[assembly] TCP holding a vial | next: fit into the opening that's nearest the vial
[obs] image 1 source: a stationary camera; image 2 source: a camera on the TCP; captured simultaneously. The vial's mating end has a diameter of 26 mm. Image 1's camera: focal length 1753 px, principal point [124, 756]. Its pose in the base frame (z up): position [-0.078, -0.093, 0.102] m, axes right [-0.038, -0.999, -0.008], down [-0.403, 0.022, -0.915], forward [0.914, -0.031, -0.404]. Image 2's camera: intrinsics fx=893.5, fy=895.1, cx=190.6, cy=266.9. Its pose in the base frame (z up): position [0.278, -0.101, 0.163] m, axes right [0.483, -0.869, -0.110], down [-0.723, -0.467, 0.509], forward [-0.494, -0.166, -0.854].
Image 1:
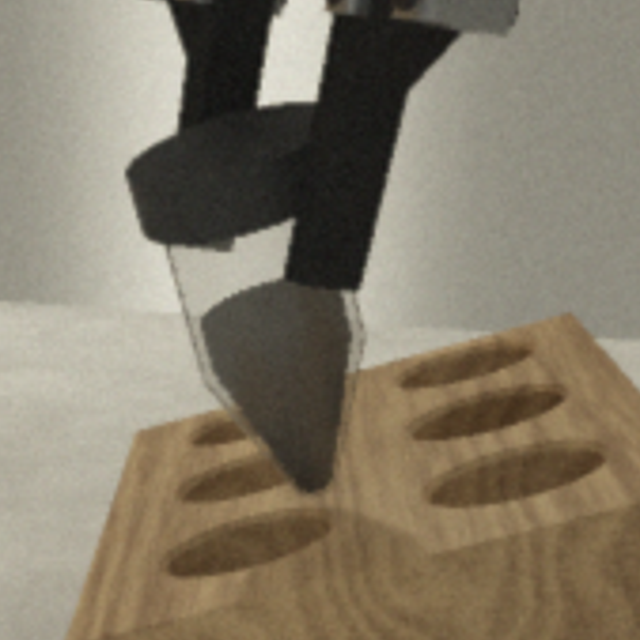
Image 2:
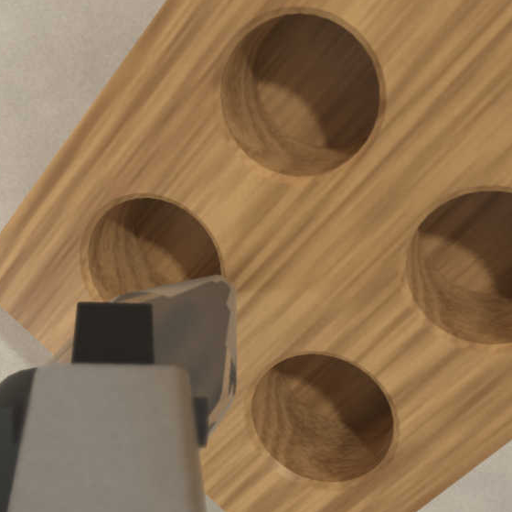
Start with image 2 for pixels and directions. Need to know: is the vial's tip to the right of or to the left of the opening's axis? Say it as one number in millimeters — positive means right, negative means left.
15
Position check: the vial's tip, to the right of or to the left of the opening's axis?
right
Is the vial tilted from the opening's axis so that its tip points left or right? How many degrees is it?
right, 6°
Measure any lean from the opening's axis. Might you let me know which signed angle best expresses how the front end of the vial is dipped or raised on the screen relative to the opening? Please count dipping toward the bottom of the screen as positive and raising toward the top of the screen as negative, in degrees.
-9°
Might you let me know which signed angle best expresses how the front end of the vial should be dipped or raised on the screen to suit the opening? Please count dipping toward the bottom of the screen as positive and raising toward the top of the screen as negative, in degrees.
+9°
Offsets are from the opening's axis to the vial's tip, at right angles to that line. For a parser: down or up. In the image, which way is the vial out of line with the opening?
down
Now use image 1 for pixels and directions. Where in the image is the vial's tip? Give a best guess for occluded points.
[316, 488]
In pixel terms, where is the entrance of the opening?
[247, 541]
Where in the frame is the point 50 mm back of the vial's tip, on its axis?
[240, 190]
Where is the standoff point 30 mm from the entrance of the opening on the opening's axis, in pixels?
[196, 360]
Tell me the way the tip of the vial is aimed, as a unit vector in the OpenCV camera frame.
[0.28, 0.79, 0.54]
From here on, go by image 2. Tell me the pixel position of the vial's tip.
[220, 290]
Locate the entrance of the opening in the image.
[150, 269]
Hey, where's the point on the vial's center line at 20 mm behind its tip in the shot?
[171, 350]
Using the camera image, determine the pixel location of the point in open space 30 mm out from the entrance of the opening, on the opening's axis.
[80, 333]
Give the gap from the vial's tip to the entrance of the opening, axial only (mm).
3 mm
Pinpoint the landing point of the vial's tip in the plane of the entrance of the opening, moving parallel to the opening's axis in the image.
[225, 284]
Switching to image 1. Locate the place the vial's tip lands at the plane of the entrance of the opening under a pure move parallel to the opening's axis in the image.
[321, 507]
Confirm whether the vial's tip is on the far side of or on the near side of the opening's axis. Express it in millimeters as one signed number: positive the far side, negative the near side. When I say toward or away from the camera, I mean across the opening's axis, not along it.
7
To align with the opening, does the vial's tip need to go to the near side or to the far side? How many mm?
near side, 7 mm
